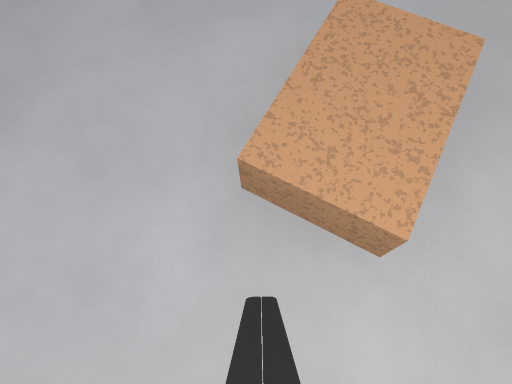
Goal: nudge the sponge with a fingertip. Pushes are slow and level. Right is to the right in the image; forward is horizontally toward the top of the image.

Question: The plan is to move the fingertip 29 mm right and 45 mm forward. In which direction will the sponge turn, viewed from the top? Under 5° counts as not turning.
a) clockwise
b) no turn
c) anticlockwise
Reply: b
